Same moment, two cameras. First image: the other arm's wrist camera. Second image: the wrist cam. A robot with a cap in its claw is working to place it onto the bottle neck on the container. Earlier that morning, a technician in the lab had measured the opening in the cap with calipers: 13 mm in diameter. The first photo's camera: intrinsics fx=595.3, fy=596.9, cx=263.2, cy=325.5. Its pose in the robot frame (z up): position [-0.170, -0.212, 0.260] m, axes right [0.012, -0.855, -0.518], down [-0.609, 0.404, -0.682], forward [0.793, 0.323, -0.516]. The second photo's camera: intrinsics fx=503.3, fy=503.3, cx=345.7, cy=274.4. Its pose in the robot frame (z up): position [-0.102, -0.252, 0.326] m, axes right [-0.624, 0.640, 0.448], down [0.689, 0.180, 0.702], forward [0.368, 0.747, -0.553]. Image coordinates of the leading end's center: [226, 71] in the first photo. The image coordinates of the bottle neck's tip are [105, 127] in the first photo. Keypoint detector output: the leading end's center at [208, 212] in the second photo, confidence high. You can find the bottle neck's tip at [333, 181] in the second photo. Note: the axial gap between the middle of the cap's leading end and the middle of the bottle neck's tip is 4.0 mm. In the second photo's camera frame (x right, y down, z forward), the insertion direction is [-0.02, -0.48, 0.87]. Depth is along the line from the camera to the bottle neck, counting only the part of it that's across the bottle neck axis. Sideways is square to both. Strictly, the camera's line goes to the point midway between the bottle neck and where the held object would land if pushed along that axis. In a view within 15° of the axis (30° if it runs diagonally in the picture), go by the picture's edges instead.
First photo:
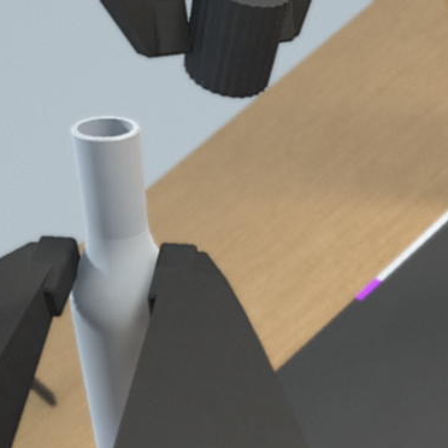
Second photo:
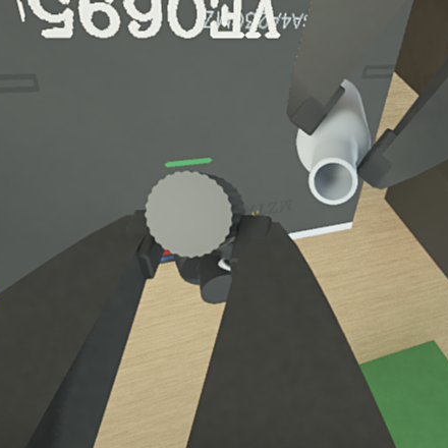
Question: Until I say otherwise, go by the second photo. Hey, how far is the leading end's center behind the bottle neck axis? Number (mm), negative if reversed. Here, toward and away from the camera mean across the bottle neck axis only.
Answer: 15.5
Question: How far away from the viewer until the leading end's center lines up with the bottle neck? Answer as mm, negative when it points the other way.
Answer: -15.5
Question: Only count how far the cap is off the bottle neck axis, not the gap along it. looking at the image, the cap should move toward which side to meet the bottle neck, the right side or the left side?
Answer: the right side
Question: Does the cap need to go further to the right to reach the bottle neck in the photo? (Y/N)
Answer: Y
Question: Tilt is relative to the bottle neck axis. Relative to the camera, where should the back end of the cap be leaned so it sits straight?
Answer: Away from the camera
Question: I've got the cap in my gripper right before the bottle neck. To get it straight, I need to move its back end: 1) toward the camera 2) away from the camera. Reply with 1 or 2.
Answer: 2
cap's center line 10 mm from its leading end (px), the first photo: [237, 20]
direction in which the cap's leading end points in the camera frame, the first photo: [-0.23, 0.56, 0.80]
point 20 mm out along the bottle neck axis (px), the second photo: [332, 214]
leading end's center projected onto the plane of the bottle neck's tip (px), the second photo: [212, 205]
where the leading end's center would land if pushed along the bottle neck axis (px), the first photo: [226, 92]
